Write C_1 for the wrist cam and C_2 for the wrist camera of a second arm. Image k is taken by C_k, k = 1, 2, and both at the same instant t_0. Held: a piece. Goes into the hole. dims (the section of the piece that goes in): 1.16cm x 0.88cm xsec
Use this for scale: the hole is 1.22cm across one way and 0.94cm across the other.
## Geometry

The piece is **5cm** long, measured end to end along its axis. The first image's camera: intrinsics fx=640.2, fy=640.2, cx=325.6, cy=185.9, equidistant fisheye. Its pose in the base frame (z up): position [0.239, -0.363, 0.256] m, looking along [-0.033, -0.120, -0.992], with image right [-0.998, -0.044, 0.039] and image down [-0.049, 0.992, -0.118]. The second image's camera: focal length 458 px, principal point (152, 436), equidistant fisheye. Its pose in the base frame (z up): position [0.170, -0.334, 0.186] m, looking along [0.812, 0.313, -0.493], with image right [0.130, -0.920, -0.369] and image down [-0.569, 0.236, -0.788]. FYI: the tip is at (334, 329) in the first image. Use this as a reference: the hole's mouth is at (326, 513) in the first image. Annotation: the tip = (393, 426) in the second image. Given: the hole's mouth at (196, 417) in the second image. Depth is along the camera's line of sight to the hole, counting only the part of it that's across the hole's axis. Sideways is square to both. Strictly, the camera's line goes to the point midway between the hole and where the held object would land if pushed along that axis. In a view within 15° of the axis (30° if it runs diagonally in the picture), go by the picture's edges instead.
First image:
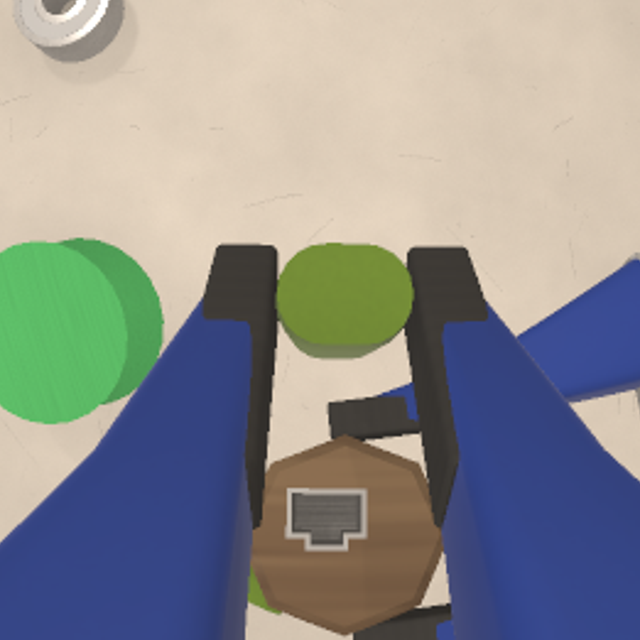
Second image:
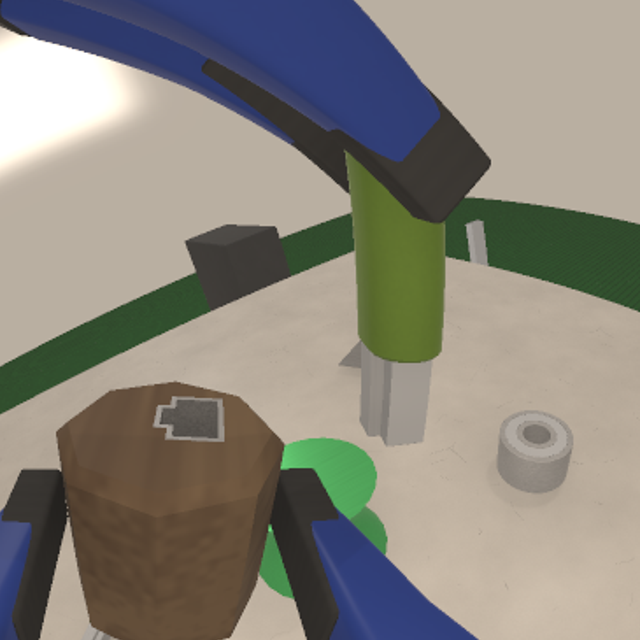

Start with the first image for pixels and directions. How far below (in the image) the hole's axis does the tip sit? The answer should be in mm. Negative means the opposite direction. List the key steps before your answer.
Tip at (334, 329), hole at (326, 513)
Gap along the axis ≈ 1.1 mm
Pushed straight in, it lands at (334, 331)
Its miss has a component of 183.3 px up in the image
Scale that way ≈ 5.42 px/mm
Offset = 183.3 / 5.42 = 33.8 mm
Answer: -33.8

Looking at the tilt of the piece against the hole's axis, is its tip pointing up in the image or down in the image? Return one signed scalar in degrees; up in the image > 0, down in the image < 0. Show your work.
Tip at (334, 329)
50 mm back along its center line: (345, 294)
If it were straight, that would be at (343, 214)
The difference has a component of 77.0 px down in the image
At about 8.39 px/mm, that's 77.0 / 8.39 = 9.2 mm
Its rear end leans asin(9.2 / 50) = 11° that way, so its tip points up in the image
Answer: 11
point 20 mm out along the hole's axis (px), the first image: (328, 516)
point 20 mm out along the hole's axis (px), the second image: (200, 298)
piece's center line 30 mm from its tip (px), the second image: (398, 247)
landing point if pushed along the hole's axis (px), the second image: (391, 432)
